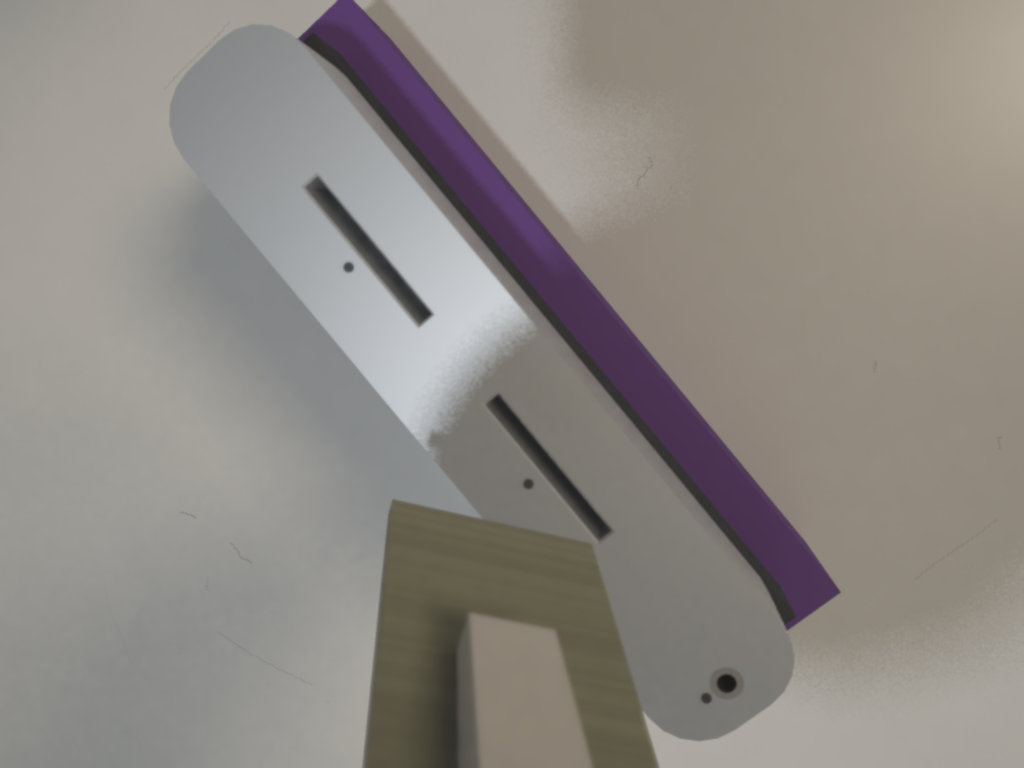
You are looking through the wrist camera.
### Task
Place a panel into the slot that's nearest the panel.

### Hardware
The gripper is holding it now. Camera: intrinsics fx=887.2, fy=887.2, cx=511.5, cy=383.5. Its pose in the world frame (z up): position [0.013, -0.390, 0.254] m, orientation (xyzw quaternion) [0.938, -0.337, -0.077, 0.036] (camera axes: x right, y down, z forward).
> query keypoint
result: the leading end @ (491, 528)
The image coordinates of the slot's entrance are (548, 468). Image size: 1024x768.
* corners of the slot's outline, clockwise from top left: (484, 404), (497, 394), (611, 531), (598, 541)
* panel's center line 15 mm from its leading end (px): (497, 581)
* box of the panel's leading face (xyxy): [388, 498, 591, 557]
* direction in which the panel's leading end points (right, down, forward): [-0.08, -0.37, 0.93]
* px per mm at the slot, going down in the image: 5.2
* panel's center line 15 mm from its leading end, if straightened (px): (476, 557)
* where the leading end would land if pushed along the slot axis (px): (511, 489)
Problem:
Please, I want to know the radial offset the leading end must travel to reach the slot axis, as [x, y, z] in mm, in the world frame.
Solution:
[8.2, -1.2, 0.0]
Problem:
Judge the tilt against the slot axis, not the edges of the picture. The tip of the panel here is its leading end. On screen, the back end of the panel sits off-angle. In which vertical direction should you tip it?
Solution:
Up
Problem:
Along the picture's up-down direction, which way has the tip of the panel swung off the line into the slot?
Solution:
Upward
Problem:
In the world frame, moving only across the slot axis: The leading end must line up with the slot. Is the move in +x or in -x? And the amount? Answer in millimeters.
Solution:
8.2 mm +x
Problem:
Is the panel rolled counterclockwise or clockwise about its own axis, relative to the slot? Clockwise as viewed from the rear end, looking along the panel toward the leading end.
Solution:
counterclockwise
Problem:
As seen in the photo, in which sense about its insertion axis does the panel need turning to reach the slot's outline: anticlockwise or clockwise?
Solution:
clockwise
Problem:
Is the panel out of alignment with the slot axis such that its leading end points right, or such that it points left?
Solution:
left
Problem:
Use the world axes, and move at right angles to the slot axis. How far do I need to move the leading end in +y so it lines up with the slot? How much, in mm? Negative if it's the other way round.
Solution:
-1.2
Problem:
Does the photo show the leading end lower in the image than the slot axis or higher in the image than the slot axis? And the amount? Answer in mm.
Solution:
4.3 mm lower
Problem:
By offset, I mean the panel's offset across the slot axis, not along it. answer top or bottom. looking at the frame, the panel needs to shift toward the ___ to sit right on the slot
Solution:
top
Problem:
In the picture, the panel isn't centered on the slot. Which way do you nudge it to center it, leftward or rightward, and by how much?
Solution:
Rightward, 7.0 mm
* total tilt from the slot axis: 19°
